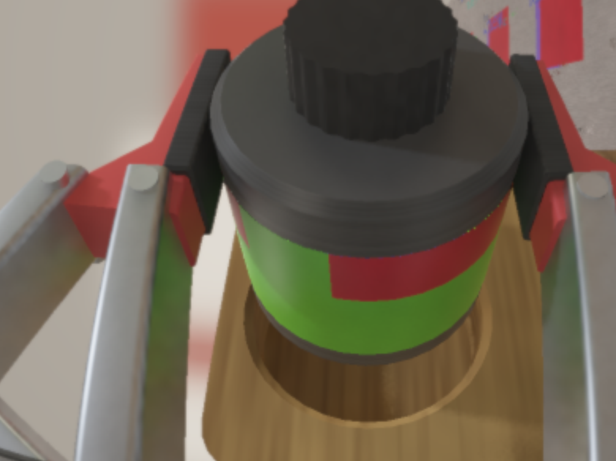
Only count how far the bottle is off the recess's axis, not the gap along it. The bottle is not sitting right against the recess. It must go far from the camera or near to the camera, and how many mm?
Near to the camera, by 5 mm.
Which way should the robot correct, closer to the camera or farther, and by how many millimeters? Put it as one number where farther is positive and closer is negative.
-5 mm
